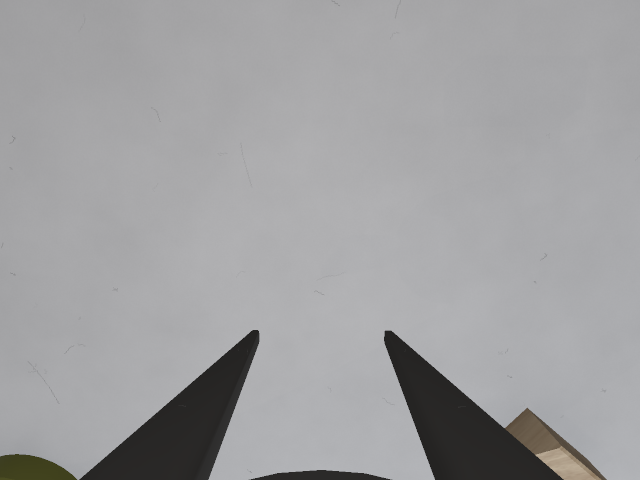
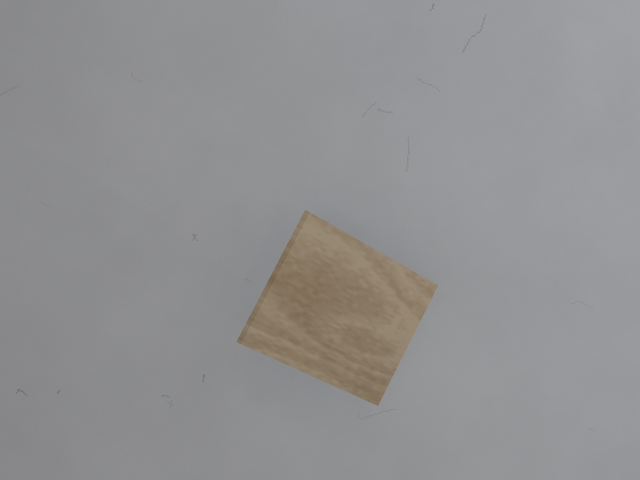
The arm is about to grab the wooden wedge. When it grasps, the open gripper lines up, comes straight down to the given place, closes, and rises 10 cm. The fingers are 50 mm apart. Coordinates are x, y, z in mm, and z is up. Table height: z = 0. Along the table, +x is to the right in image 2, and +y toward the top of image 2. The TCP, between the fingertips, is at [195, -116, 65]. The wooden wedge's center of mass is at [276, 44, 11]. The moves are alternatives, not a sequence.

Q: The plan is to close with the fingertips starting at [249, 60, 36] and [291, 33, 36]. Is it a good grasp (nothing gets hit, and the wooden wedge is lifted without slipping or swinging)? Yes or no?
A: No

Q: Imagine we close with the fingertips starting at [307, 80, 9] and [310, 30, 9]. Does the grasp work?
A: No.
